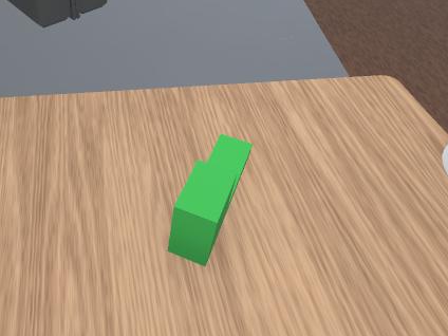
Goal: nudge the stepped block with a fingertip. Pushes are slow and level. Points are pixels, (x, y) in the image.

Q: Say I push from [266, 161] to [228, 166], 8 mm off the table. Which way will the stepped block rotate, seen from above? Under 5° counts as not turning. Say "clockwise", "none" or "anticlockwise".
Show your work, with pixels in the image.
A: In the image, it goes mostly left.
The center of mass is at [208, 199]. Projected to the push's height, it's at [206, 209].
The push's line passes above the center of mass.
Pushing left, above the center of mass, turns it counterclockwise.
Answer: anticlockwise
